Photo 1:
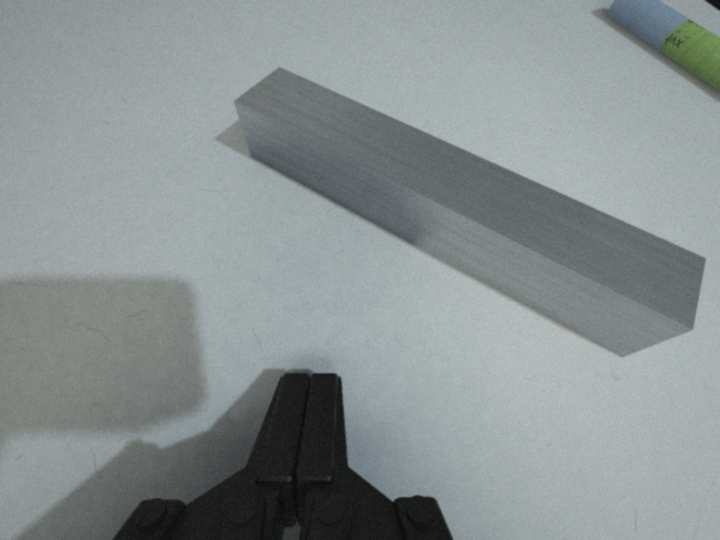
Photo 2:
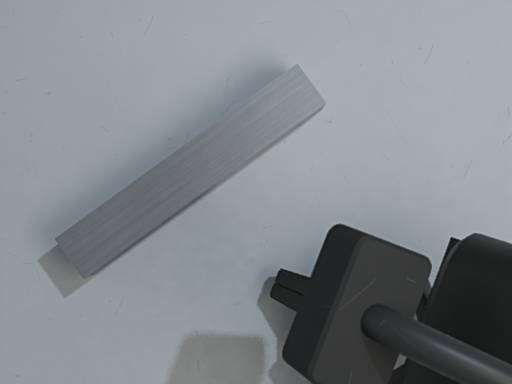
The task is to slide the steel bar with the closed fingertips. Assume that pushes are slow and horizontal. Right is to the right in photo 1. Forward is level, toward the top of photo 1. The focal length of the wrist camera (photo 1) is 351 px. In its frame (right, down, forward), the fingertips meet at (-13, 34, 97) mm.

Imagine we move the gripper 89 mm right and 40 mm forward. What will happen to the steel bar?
It slides, and turns counterclockwise by about 15° (seen from above).

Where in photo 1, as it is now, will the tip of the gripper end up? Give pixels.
(585, 271)

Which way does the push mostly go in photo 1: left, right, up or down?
right

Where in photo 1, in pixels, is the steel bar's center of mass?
(433, 197)

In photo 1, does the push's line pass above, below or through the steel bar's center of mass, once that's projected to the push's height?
Below it
